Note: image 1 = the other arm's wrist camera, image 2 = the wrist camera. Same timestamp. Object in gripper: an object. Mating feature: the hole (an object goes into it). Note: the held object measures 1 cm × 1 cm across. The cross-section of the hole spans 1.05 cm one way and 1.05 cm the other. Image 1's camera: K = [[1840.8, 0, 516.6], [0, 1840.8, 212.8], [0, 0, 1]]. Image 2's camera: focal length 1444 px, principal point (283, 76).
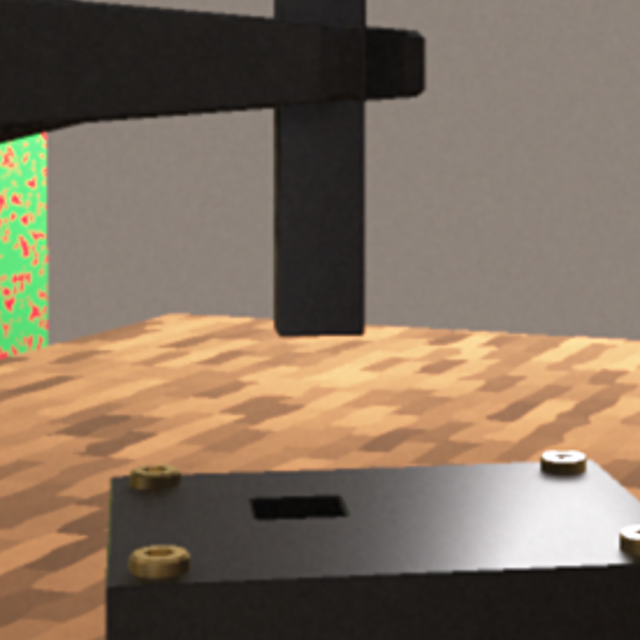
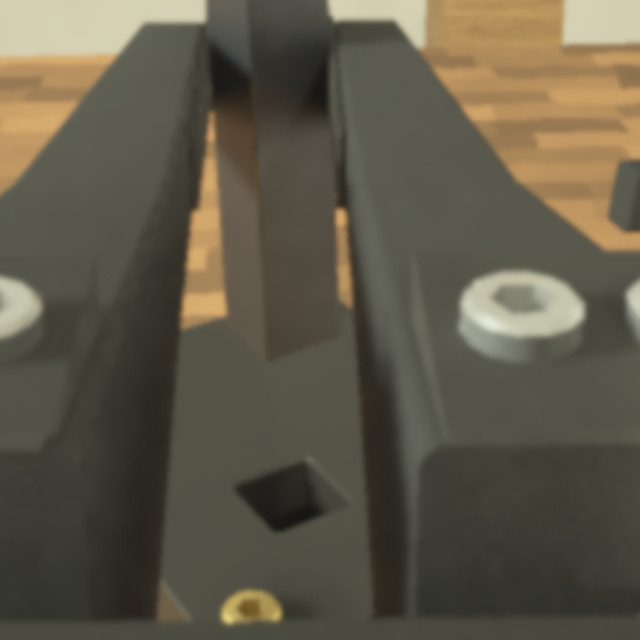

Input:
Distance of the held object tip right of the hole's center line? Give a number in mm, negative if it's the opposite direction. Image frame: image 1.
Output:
2.2
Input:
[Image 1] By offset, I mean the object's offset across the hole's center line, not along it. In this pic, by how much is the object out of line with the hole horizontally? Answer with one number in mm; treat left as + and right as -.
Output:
-2.2 mm
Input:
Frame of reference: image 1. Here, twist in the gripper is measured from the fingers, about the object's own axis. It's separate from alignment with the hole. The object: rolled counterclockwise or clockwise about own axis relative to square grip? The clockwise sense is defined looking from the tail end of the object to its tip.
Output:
counterclockwise
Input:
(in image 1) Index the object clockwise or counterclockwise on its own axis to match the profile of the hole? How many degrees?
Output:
counterclockwise, 0.8°
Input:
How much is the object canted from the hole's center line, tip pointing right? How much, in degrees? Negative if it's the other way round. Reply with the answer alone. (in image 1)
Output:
0.0
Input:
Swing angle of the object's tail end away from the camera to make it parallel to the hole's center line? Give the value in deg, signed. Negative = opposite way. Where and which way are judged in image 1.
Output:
-1.9
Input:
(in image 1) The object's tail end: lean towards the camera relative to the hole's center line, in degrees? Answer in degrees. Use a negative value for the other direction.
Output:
-1.9
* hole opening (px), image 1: (298, 507)
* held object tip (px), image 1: (318, 332)
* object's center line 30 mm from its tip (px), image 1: (318, 77)
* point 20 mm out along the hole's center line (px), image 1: (299, 340)
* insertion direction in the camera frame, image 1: [-0.01, 1.00, 0.08]
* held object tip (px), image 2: (282, 330)
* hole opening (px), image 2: (291, 493)
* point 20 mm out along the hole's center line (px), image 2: (289, 347)
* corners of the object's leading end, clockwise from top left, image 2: (224, 324), (298, 299), (342, 336), (266, 363)
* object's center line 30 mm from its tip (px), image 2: (270, 90)
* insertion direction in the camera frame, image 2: [0.01, 0.94, 0.35]
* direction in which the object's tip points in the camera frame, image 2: [0.04, 0.93, 0.37]
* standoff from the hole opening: 21.1 mm
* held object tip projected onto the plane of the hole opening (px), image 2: (285, 482)
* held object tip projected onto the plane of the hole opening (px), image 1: (317, 507)
